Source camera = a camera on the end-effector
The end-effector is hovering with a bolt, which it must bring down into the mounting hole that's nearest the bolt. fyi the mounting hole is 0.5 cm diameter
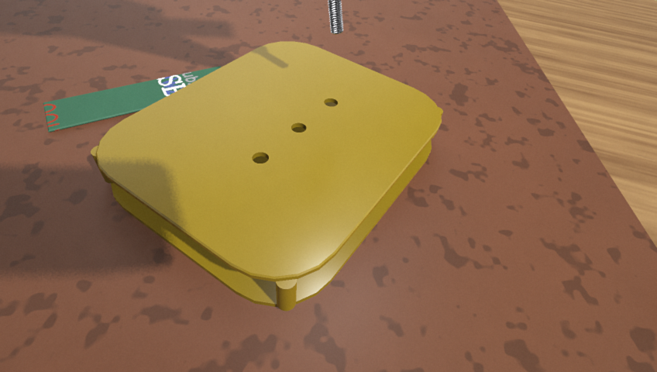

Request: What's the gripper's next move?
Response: Swing the bolt's top 10° right, pivoting on its leading end. Shift the bolt 2.2 mm toward the camera. Then slide it straight in.
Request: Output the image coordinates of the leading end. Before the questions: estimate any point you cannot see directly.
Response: (337, 31)
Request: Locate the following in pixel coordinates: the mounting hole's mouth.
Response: (331, 102)
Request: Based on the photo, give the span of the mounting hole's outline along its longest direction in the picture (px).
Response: 14
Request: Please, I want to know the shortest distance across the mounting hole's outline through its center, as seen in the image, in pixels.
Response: 8
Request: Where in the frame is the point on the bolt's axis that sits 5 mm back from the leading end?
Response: (335, 15)
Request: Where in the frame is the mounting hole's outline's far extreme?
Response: (331, 98)
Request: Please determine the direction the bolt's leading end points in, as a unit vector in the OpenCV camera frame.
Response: [0.09, 0.70, 0.71]
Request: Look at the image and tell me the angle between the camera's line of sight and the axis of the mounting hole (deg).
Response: 55
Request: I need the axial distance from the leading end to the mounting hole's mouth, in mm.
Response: 24.6
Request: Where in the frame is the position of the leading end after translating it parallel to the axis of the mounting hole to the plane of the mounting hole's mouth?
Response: (330, 98)
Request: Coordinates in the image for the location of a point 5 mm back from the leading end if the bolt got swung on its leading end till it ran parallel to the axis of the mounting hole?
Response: (338, 15)
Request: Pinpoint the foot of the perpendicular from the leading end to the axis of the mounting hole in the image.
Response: (337, 35)
